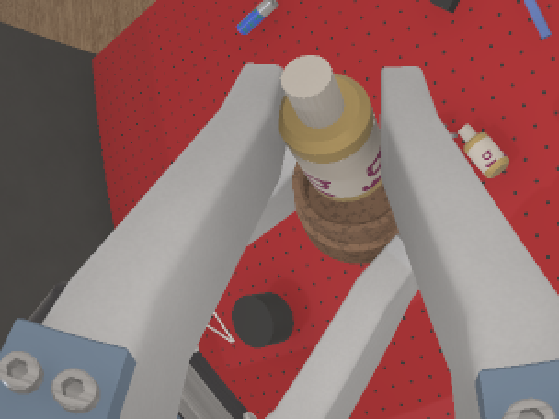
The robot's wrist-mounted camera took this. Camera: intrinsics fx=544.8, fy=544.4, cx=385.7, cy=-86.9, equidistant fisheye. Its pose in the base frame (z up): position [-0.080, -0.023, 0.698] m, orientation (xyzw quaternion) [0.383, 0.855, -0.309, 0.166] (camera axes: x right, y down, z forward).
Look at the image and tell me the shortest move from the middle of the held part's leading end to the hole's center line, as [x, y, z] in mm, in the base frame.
[0.4, 2.2, 0.5]
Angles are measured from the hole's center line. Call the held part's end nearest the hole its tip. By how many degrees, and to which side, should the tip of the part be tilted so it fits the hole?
5.6° to the left
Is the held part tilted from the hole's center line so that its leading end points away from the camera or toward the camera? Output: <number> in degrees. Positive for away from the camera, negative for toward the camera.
1.0
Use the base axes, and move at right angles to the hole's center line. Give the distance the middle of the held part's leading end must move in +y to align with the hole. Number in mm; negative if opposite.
2.2
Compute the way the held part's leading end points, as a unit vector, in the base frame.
[0.52, 0.08, -0.85]
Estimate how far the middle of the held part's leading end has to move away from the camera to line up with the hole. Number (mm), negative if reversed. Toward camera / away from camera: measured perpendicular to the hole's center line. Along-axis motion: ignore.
-2.3
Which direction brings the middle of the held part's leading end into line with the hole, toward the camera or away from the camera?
toward
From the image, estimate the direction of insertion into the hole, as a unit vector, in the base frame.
[0.60, 0.06, -0.80]
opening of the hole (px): (352, 177)
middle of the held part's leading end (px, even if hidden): (349, 167)
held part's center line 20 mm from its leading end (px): (331, 131)
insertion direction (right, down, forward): [0.05, 0.81, 0.59]
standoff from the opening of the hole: 0.9 mm
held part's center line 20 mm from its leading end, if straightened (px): (340, 128)
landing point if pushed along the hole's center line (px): (349, 169)
